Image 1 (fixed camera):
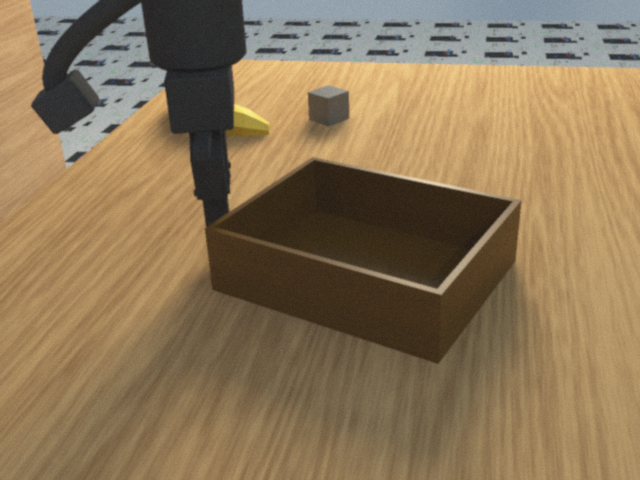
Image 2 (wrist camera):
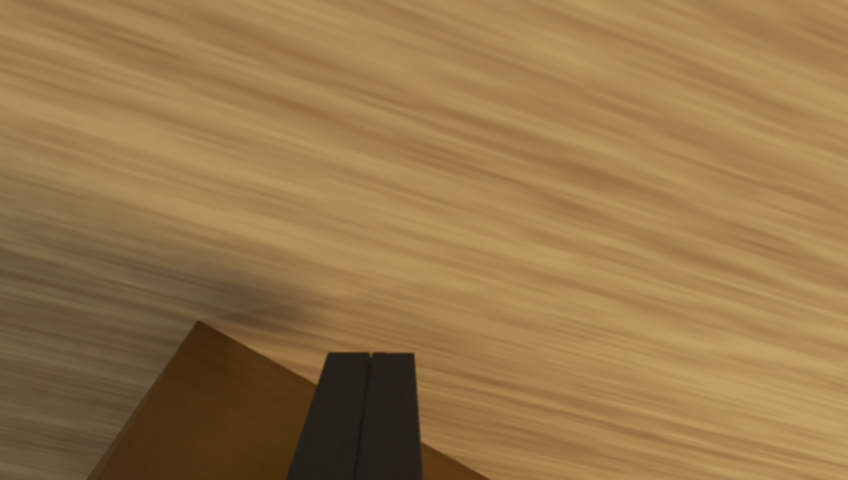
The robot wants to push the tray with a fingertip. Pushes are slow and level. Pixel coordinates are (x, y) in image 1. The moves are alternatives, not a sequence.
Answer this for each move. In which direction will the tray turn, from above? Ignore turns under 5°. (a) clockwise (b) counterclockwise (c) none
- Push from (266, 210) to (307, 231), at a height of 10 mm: c
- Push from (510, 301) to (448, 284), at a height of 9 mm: c
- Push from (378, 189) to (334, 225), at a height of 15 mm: b
